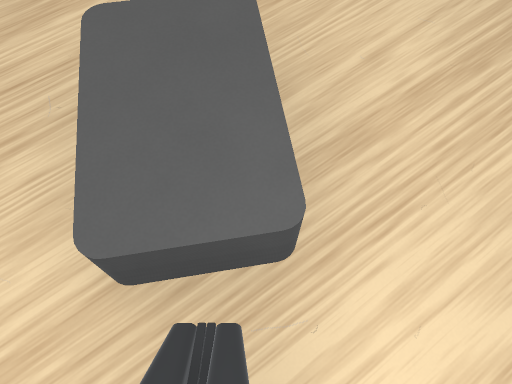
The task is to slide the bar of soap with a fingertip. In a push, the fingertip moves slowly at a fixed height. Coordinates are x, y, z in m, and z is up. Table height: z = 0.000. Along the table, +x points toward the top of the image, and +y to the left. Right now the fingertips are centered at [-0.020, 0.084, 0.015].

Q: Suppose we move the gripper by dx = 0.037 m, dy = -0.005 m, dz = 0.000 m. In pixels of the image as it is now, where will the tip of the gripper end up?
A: [236, 199]

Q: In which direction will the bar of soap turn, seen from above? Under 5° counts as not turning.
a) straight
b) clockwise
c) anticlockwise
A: c
